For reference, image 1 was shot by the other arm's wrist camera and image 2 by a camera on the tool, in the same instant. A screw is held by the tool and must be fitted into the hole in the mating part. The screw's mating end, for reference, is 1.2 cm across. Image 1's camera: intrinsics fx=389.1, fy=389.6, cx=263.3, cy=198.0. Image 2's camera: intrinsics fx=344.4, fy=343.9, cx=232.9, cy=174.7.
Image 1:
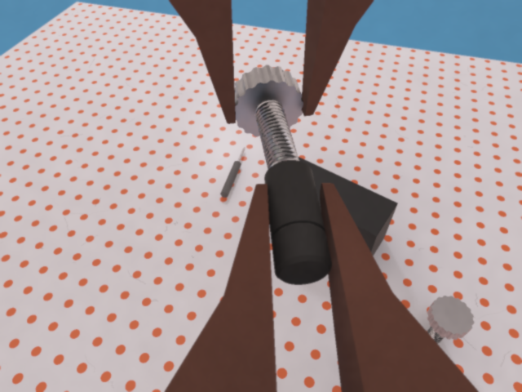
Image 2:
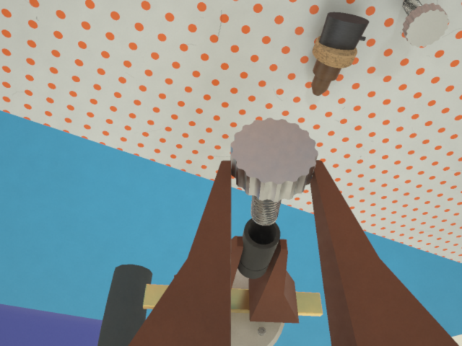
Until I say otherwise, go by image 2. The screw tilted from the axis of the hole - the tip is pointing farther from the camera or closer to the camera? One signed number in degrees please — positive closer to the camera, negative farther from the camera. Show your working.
Tip at [264, 214]
30 mm back along its center line: [270, 171]
If it were straight, that would be at [277, 171]
The difference has a component of 2.5 px closer to the camera
At about 2.14 px/mm, that's 2.5 / 2.14 = 1.2 mm
Its tail end leans asin(1.2 / 30) = 2° that way, so its tip points farther from the camera
Answer: -2
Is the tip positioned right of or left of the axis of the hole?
left
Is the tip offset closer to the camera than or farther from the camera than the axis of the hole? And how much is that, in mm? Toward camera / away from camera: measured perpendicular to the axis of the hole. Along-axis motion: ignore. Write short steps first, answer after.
Image 2: tip at [264, 214], hole at [262, 231]
Image 1: tip at [285, 170], hole at [288, 176]
Let g be the gap along the axis, d the offset away from image 2's camera, and s the offset to the right in image 2
s ≈ -1.4 mm
In image 2 it looks 7.3 mm out along the axis: 0.5 g + 0.87 d + 0.01 s = 7.3
In image 1 it looks 2.1 mm out along the axis: 0.75 g - 0.65 d + 0.09 s = 2.1
Solving: g = 6.8 mm, d = 4.5 mm
Answer: farther, 4.5 mm
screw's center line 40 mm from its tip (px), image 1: [266, 99]
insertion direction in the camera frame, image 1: [0.08, 0.78, -0.62]
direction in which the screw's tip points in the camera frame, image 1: [0.16, 0.78, -0.60]
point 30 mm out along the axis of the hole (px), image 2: [274, 192]
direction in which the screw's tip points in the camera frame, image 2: [0.00, 0.60, 0.80]
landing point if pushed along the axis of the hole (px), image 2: [261, 222]
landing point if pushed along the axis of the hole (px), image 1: [287, 185]
